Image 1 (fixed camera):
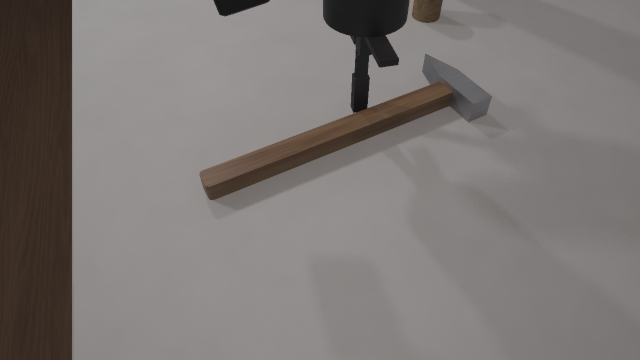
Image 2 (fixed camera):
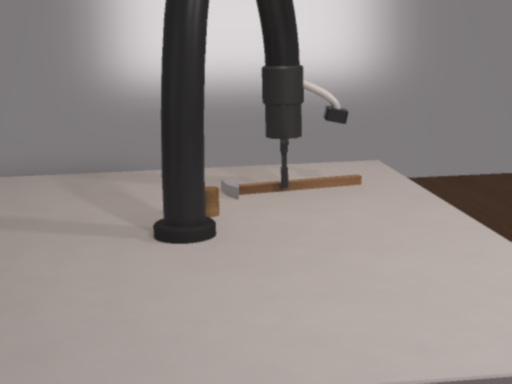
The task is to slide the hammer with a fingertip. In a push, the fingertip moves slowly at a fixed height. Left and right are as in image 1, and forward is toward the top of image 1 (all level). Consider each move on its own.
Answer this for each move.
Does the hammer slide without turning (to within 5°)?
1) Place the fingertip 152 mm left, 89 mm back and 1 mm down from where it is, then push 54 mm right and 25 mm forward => Yes.
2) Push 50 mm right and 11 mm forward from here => No.
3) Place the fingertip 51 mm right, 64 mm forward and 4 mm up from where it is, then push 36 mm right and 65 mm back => No.
